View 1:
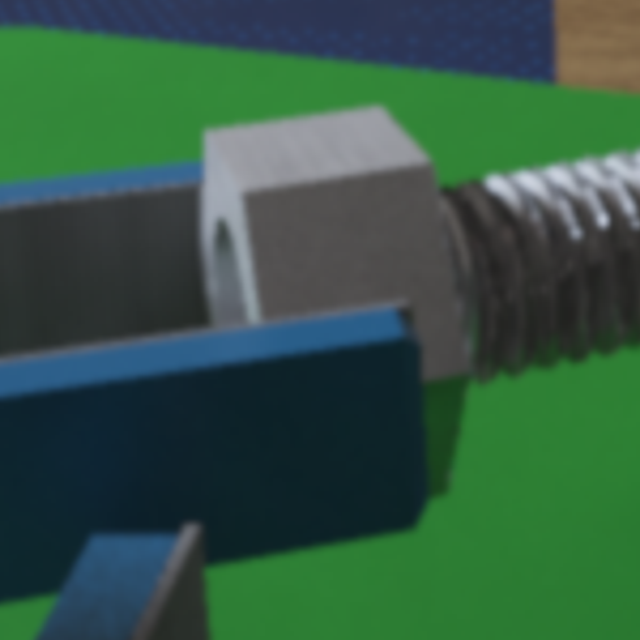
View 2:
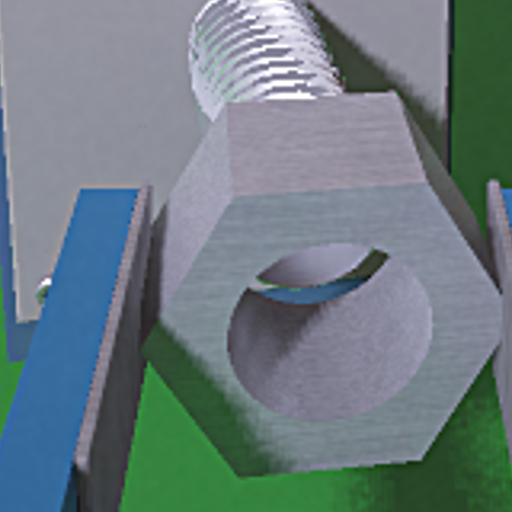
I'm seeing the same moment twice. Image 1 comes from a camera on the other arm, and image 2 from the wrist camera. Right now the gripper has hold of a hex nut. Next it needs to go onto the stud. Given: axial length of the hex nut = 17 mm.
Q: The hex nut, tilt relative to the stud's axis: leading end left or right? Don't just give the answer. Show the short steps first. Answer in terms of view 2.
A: Leading end at (311, 225)
10 mm back along its center line: (322, 285)
If it were straight, that would be at (329, 283)
The difference has a component of 7.5 px left
At about 9.79 px/mm, that's 7.5 / 9.79 = 0.8 mm
Its back end leans asin(0.8 / 10) = 5° that way, so its leading end points right
=> Right
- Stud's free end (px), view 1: (430, 290)
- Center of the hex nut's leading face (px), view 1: (415, 294)
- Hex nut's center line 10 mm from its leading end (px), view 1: (310, 313)
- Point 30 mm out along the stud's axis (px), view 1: (104, 357)
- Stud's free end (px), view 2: (308, 217)
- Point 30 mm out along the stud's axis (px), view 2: (371, 419)
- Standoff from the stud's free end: 1.5 mm
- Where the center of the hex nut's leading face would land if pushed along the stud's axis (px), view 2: (308, 217)
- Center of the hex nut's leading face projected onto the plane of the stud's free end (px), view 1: (430, 291)

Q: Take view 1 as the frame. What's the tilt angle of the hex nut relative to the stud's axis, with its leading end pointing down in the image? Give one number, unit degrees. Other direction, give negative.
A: +1
